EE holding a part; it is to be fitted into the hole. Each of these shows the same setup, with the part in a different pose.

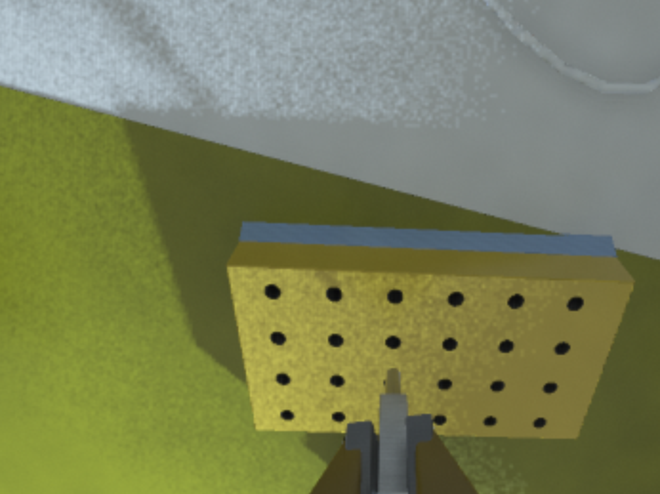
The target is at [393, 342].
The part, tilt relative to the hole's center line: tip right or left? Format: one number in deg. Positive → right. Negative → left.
0
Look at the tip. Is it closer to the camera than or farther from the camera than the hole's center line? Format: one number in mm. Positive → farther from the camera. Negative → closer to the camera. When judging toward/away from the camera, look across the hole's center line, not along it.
0
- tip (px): [393, 373]

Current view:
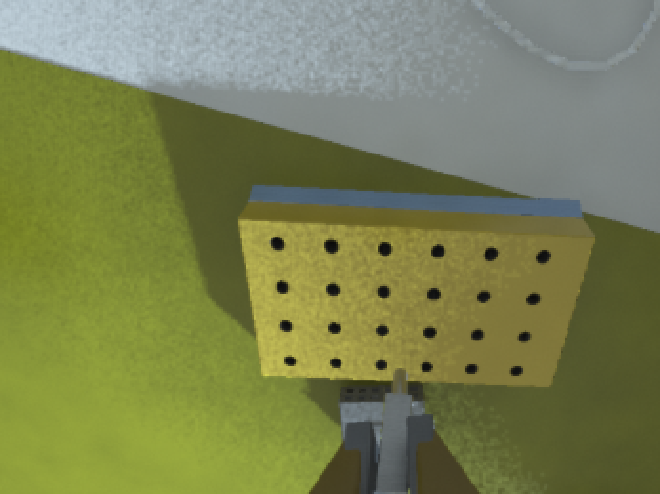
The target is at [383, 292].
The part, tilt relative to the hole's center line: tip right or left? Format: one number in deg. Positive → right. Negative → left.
2
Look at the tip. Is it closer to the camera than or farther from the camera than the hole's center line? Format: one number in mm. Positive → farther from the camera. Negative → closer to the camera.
2
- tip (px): [400, 373]

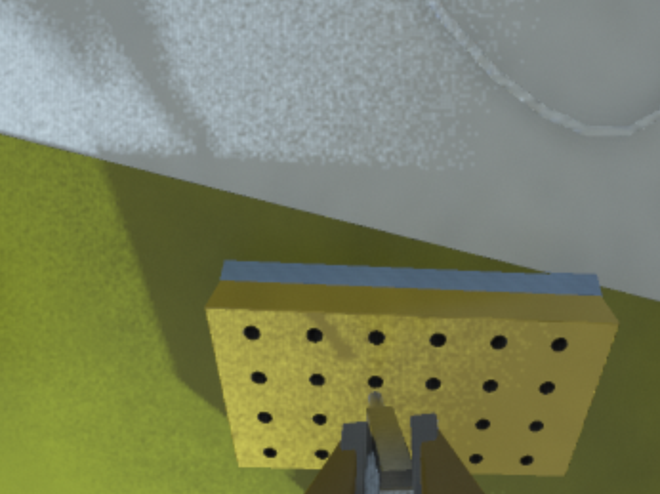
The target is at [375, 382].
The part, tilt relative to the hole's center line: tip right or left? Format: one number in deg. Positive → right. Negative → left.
-7
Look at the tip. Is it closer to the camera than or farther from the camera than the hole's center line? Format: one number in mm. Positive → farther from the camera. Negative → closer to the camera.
0
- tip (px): [374, 397]

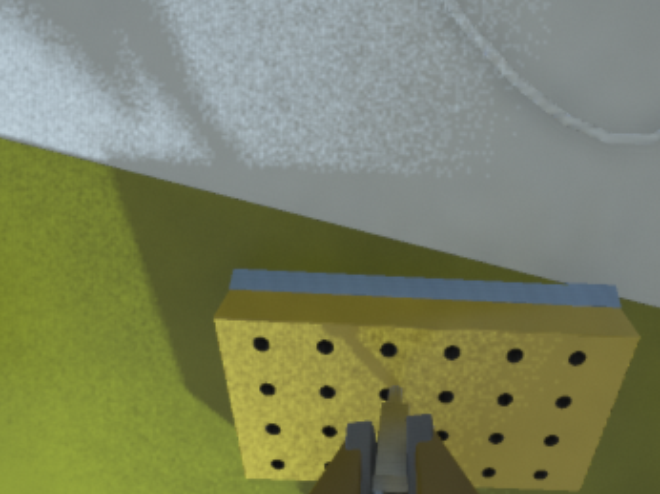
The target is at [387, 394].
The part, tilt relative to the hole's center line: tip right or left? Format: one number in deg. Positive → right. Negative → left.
1
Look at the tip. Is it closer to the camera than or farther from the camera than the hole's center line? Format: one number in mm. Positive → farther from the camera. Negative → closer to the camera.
-3
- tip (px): [395, 391]

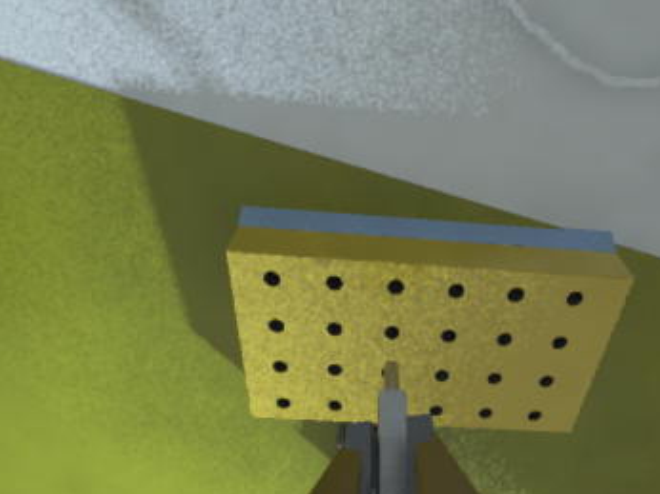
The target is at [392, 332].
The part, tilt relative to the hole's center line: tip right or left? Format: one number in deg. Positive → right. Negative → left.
-1
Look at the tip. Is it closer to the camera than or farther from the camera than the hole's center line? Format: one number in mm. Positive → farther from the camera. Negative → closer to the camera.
-1
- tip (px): [391, 365]

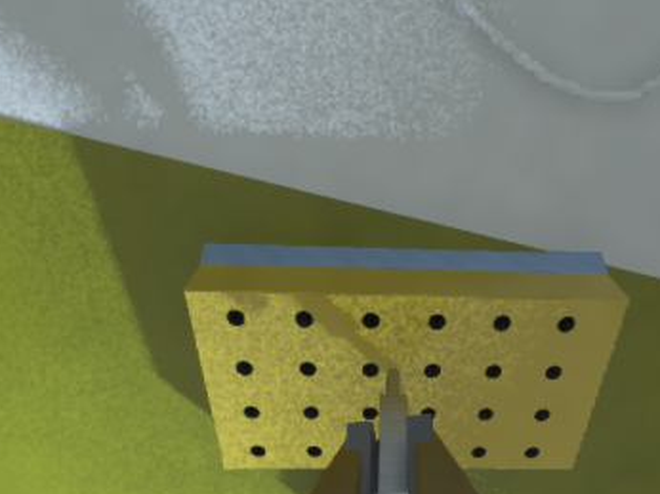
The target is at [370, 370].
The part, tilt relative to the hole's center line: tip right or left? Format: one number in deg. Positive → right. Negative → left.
2
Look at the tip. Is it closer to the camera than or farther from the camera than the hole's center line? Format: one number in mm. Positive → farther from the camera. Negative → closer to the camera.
1
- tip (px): [393, 373]

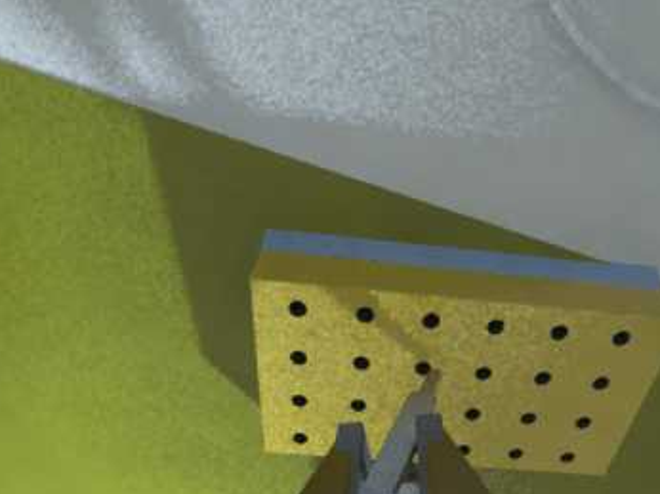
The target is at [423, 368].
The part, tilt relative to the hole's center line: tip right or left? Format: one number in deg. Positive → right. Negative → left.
19
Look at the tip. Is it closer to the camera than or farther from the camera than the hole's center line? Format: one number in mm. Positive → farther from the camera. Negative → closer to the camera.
0
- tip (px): [435, 373]

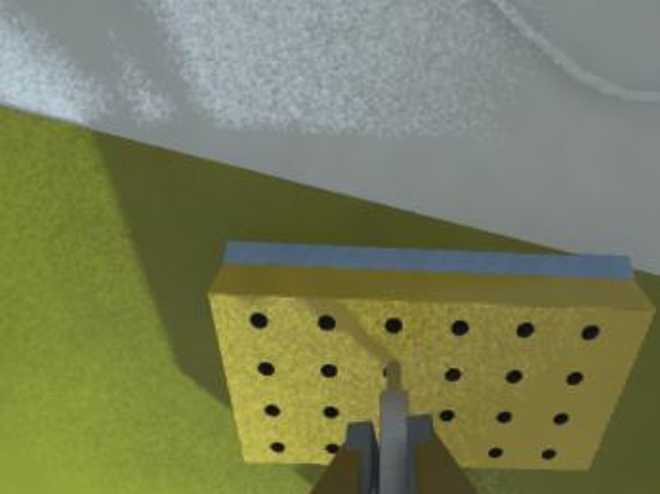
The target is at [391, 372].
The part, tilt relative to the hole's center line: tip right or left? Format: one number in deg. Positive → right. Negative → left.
0
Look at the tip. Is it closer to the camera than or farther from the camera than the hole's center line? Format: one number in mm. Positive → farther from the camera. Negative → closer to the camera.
-3
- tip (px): [394, 365]
